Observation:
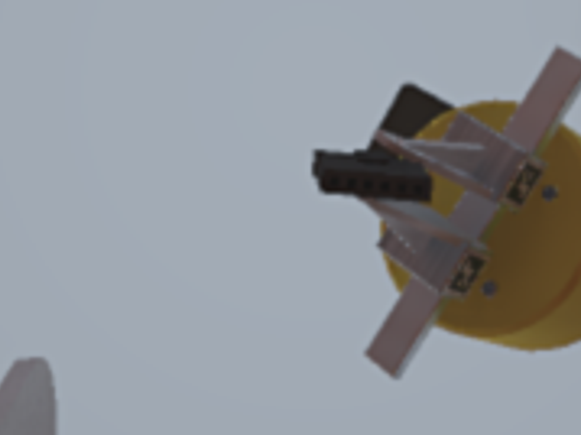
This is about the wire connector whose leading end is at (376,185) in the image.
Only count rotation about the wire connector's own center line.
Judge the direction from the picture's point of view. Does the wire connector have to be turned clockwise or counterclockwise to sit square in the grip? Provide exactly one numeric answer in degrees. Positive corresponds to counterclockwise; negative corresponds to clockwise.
-26

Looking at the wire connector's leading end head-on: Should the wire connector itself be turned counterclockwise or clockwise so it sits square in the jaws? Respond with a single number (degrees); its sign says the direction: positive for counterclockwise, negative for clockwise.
-26

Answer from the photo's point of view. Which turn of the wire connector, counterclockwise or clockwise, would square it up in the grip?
Clockwise

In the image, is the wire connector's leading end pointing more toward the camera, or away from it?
Toward
